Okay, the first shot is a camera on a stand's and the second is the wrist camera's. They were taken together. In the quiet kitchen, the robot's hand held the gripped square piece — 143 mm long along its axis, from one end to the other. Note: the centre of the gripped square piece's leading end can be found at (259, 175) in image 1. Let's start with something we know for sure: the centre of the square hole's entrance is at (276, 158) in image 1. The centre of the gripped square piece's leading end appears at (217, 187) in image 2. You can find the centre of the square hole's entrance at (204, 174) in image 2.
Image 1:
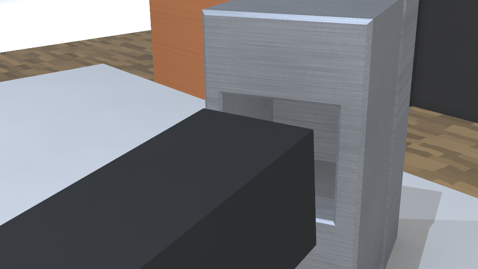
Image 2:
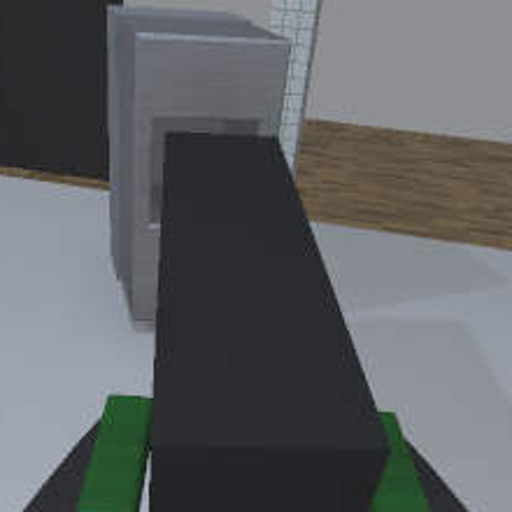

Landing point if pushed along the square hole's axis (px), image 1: (278, 155)
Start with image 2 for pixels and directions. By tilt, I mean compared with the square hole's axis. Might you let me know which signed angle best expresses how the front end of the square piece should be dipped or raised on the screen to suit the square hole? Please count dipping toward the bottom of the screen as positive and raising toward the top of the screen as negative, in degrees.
+5°
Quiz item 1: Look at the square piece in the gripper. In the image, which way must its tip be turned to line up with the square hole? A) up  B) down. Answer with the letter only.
B
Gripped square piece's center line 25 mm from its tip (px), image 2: (221, 218)
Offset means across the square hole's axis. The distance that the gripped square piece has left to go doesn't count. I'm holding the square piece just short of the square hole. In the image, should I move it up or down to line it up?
down
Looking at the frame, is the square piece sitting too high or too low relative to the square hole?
Too high
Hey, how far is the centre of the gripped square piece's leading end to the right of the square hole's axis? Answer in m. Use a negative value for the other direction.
0.0008
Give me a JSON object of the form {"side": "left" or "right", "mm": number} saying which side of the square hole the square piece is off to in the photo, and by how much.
{"side": "right", "mm": 0.8}
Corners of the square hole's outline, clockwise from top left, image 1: (221, 94), (338, 107), (332, 222), (223, 201)
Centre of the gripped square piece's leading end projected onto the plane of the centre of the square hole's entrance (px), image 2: (206, 172)
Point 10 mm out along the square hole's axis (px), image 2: (210, 183)
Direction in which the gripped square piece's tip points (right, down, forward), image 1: [0.56, -0.38, 0.73]
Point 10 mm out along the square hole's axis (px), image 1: (265, 169)
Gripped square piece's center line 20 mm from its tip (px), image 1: (221, 205)
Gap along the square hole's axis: 0.0176 m
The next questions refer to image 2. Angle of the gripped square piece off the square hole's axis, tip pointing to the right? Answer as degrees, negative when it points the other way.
11
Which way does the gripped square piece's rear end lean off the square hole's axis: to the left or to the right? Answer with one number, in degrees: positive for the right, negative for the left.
-11
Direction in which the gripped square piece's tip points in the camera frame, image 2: [-0.03, -0.62, 0.78]
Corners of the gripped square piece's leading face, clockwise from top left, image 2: (165, 130), (277, 136), (263, 237), (162, 232)
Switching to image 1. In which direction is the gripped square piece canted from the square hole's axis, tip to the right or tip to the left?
Right
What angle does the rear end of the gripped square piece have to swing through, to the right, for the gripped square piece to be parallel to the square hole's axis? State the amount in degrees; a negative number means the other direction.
10
